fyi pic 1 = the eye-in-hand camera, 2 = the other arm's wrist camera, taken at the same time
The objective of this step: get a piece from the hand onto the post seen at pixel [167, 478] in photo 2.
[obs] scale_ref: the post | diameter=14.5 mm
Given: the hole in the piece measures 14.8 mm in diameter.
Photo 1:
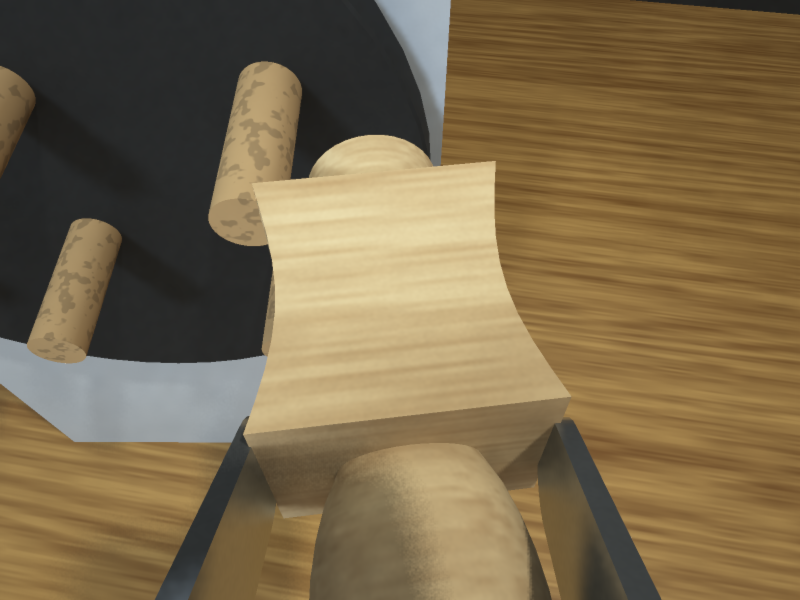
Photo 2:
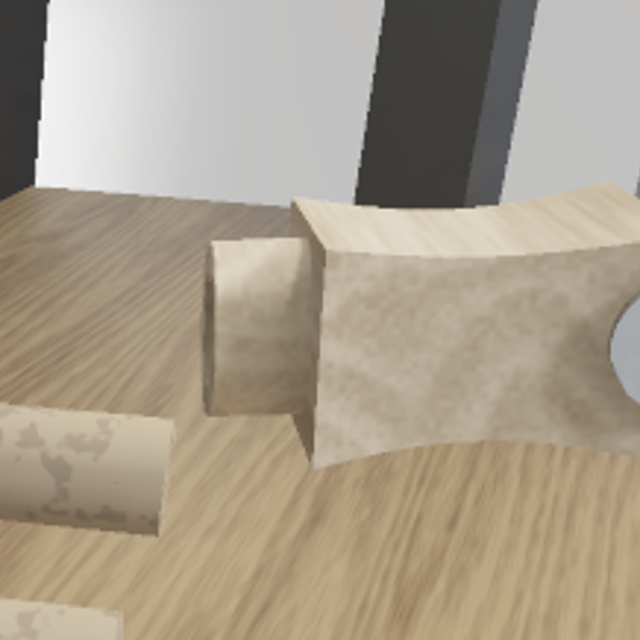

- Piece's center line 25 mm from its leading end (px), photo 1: (387, 297)
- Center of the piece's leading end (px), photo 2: (207, 330)
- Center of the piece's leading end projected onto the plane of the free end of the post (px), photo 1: (372, 178)
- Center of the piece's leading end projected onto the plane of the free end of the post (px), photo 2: (193, 329)
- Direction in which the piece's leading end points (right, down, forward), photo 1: [-0.12, -0.79, 0.60]
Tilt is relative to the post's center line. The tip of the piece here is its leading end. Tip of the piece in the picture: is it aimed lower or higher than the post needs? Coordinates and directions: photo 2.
lower
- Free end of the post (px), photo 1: (246, 223)
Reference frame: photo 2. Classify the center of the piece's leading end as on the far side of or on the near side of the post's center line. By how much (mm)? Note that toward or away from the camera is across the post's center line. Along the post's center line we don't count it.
Far side, 20.9 mm
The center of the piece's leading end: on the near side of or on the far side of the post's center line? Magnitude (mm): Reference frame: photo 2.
Far side, 20.9 mm
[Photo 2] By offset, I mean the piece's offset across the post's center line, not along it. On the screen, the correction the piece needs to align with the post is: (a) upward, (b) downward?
(b) downward
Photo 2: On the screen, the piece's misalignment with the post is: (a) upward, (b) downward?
(a) upward
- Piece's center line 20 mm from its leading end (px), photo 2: (366, 324)
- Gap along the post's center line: 1.8 mm
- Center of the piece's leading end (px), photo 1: (372, 186)
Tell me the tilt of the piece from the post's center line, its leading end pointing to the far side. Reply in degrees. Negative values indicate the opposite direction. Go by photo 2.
-6
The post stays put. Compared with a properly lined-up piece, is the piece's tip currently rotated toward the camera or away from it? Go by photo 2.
The tip is rotated 6° toward the camera.
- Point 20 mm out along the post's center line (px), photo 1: (230, 310)
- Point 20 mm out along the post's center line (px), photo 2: (337, 494)
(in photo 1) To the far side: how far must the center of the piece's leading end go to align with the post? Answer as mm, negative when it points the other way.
17.4
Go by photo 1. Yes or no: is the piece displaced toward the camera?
Yes
